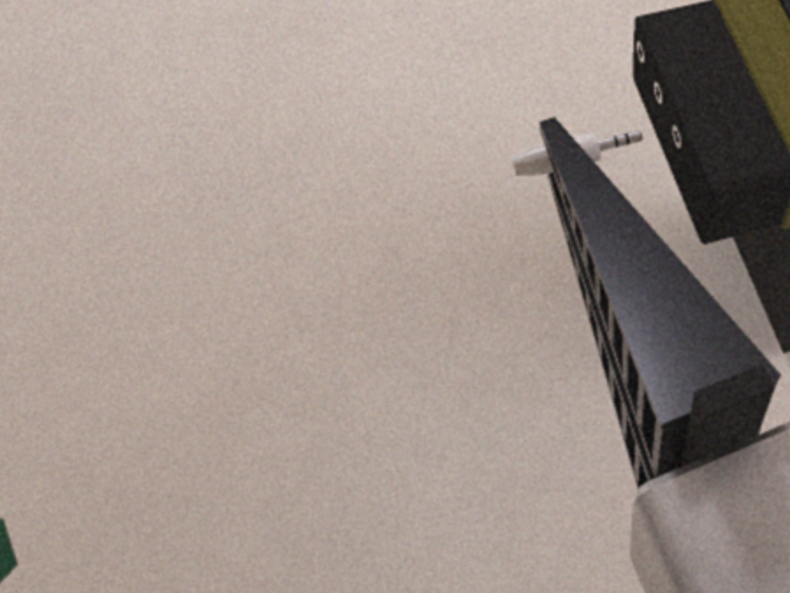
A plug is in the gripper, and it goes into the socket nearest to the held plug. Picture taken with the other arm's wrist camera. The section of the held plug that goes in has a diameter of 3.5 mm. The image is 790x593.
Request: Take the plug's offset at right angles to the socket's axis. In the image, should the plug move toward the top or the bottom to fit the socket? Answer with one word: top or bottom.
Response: bottom
